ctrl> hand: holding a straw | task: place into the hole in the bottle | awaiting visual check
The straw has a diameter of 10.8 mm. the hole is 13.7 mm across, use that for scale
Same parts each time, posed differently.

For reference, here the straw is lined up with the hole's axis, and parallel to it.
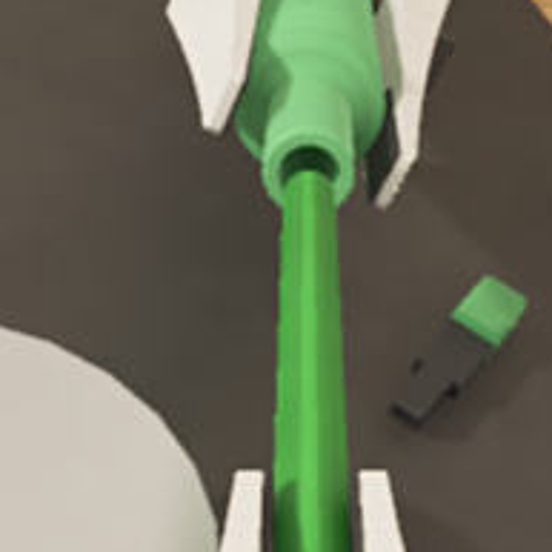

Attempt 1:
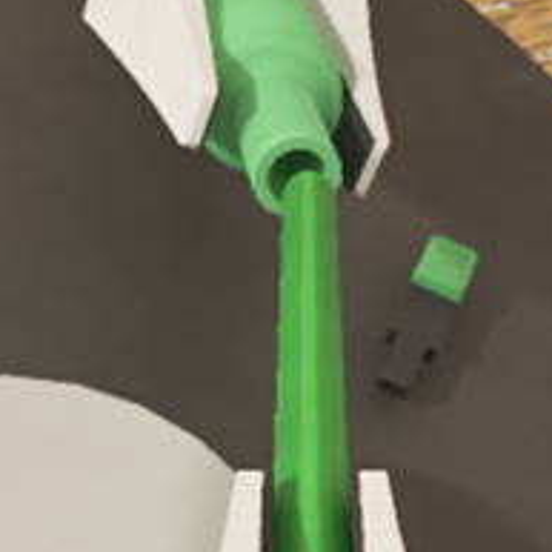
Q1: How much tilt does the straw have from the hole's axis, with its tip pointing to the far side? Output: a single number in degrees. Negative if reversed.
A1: 6
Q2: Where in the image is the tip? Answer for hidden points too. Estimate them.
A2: [309, 195]
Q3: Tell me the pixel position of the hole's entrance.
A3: [297, 177]
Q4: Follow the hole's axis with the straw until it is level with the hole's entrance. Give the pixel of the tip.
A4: [298, 167]
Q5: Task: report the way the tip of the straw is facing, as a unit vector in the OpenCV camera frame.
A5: [-0.01, -0.66, 0.75]

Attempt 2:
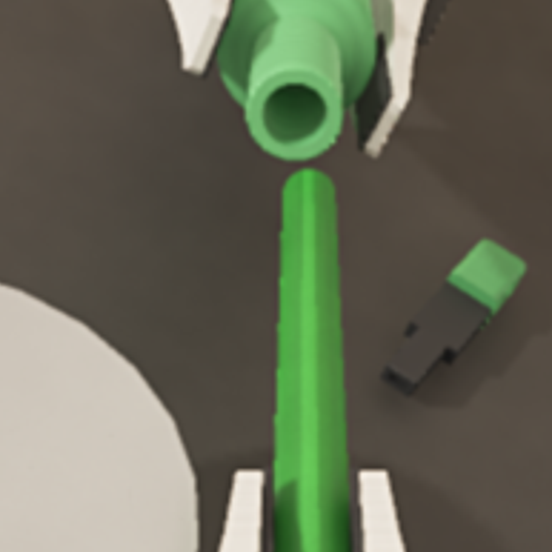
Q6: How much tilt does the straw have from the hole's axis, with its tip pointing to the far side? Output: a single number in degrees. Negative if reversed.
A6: 0
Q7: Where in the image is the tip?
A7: [309, 194]
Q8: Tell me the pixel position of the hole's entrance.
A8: [295, 115]
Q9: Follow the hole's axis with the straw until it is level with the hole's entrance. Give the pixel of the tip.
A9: [309, 181]
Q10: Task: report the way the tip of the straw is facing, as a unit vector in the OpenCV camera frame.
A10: [-0.01, -0.66, 0.75]

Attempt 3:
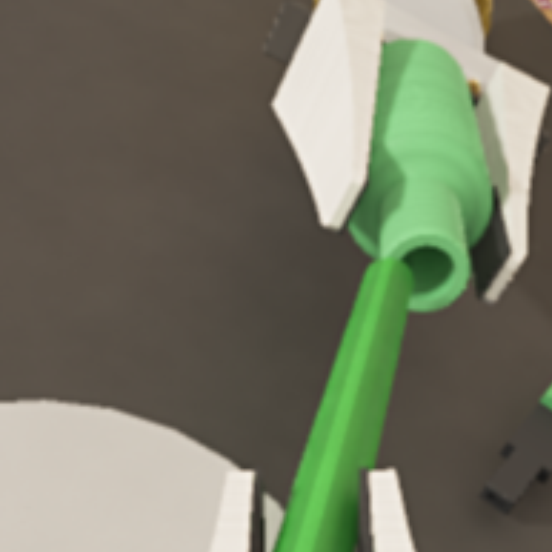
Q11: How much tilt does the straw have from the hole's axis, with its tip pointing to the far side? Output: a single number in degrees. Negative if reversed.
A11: 9
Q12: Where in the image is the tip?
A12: [388, 281]
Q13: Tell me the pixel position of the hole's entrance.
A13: [425, 273]
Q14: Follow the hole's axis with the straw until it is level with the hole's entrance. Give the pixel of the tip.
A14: [388, 267]
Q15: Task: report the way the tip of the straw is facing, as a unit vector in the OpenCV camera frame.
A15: [0.15, -0.49, 0.86]

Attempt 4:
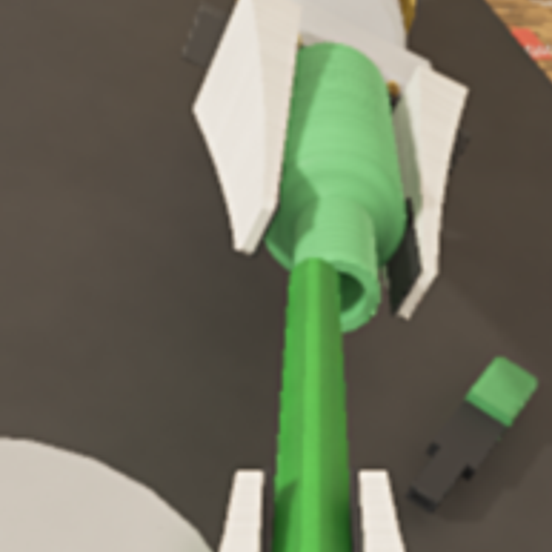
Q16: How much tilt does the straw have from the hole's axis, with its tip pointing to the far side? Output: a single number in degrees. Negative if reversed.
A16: 11
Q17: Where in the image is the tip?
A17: [314, 280]
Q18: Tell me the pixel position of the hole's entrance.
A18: [336, 297]
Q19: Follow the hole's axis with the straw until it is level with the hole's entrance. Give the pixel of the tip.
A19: [314, 264]
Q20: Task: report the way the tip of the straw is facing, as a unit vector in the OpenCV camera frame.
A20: [0.00, -0.50, 0.87]

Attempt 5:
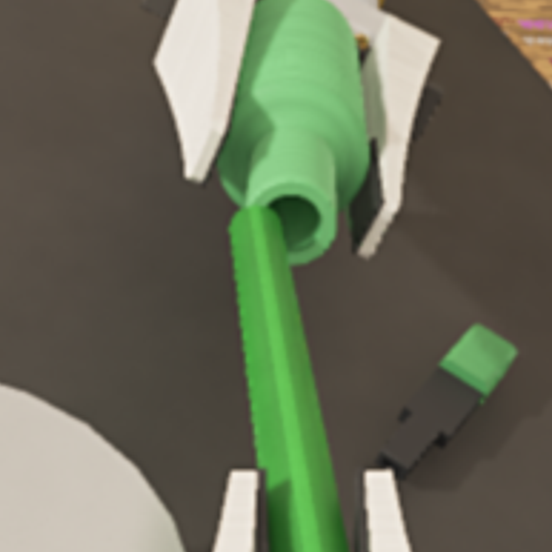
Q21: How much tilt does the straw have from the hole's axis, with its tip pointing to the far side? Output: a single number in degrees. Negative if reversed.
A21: 2
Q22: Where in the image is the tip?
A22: [255, 229]
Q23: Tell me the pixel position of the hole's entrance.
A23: [290, 224]
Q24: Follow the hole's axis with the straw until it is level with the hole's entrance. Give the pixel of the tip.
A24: [256, 225]
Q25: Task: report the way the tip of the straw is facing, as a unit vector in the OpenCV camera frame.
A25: [-0.11, -0.60, 0.80]

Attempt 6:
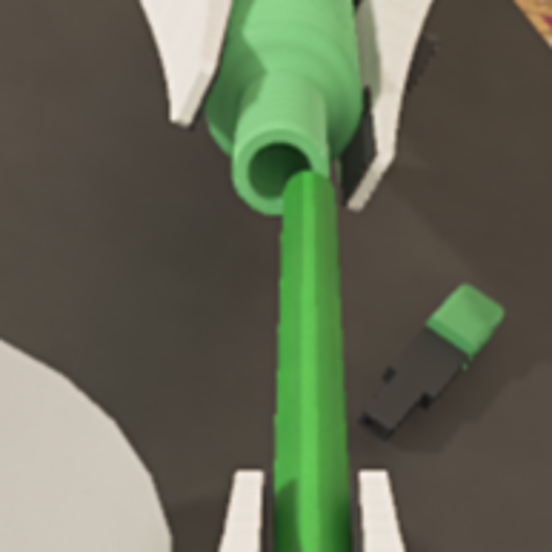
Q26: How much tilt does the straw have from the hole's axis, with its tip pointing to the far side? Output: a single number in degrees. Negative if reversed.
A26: 0
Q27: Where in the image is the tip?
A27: [309, 195]
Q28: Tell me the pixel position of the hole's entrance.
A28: [280, 173]
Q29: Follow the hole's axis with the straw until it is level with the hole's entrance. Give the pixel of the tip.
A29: [309, 195]
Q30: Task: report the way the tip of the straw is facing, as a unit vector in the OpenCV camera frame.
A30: [-0.01, -0.66, 0.75]

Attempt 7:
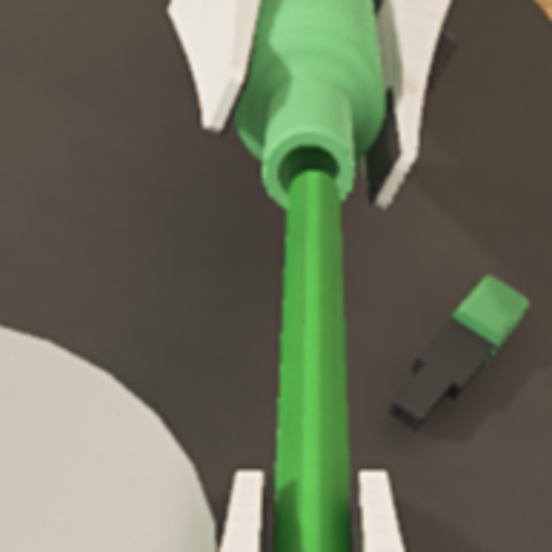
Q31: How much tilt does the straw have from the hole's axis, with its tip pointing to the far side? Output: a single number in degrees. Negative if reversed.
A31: 0
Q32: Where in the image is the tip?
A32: [314, 195]
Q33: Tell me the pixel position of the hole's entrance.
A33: [309, 174]
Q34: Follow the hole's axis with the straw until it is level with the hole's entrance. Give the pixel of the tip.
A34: [314, 175]
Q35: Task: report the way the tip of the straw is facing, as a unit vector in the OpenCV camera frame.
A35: [0.00, -0.66, 0.75]
